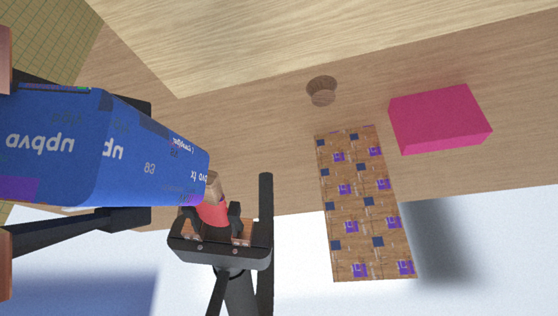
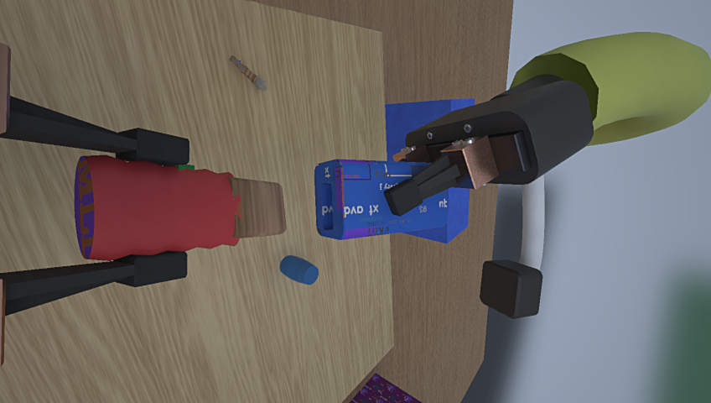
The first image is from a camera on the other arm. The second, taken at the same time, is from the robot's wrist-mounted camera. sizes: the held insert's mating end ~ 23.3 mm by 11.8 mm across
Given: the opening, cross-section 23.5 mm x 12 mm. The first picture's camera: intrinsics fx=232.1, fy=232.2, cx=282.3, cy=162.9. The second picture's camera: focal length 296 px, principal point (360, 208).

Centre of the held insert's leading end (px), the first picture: (199, 174)
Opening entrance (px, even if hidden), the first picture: (179, 173)
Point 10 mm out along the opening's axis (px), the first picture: (187, 175)
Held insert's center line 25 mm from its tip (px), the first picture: (206, 194)
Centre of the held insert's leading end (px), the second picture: (275, 209)
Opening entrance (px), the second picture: (326, 206)
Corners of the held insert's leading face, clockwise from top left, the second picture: (263, 187), (281, 183), (286, 232), (268, 234)
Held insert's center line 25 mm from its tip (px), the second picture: (227, 208)
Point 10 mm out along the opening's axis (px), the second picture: (308, 207)
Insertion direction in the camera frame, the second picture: [0.84, -0.05, 0.54]
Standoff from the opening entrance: 25 mm
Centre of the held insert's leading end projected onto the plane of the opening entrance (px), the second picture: (324, 206)
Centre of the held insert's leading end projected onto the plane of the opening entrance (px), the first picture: (180, 168)
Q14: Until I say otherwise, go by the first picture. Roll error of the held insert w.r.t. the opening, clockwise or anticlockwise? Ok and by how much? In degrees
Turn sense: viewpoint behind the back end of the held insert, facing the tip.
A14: Anticlockwise, 9.1 deg
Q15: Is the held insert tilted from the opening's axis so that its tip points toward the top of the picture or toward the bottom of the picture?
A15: Up
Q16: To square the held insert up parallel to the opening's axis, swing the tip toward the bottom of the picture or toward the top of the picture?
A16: Down
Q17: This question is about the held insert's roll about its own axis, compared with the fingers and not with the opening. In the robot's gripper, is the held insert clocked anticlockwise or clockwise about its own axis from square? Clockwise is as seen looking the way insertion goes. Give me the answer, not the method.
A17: Anticlockwise
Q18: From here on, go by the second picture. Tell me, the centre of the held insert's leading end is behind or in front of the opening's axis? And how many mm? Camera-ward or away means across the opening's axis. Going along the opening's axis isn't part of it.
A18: Behind, 3 mm
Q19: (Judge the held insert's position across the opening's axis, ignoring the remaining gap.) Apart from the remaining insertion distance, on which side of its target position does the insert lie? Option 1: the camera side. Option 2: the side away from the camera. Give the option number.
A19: 2
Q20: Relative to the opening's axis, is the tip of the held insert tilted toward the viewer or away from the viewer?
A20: Away
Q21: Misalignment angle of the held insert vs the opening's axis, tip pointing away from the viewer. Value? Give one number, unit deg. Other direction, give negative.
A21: 29.1
